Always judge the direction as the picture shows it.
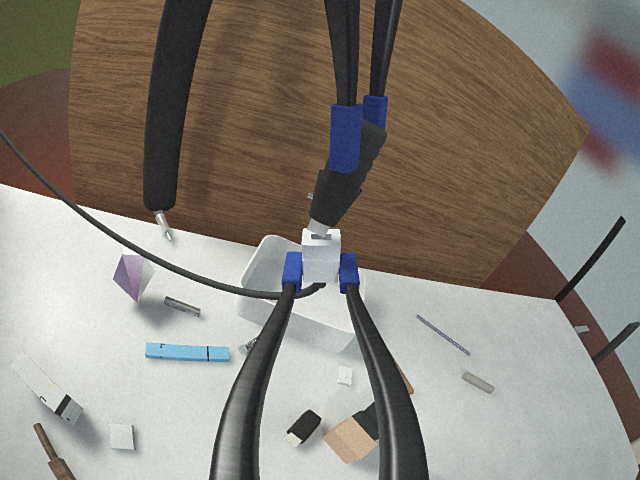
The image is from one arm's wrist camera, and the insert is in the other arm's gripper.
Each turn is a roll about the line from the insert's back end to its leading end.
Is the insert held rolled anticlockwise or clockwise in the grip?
Anticlockwise
